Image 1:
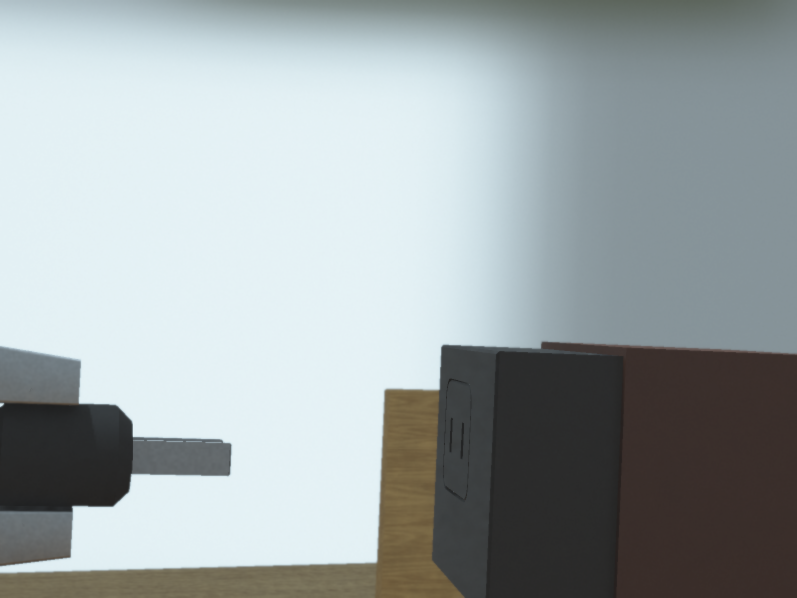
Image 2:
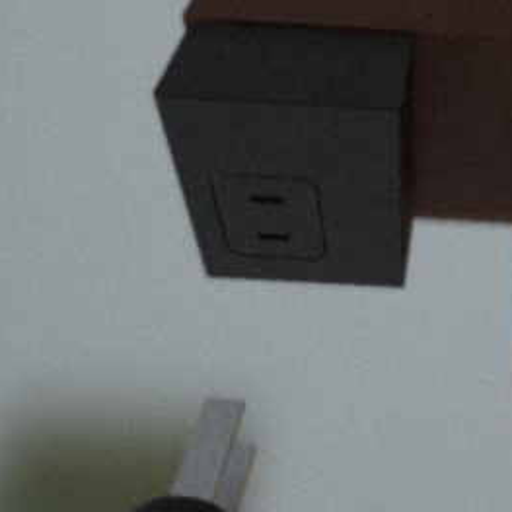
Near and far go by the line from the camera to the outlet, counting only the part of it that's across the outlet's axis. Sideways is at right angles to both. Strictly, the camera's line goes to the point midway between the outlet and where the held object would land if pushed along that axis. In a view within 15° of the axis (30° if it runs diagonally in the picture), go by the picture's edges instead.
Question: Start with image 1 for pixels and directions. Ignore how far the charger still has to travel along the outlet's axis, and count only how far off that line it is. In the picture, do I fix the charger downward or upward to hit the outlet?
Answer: Fix it upward in the picture.
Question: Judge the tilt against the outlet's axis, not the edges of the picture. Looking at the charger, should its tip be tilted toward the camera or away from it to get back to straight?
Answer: toward
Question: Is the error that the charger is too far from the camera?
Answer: No
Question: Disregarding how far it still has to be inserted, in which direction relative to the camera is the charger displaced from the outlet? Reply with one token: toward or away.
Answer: toward
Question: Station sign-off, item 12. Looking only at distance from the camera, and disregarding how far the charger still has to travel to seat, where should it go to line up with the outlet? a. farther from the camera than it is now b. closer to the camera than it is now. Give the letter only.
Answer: a
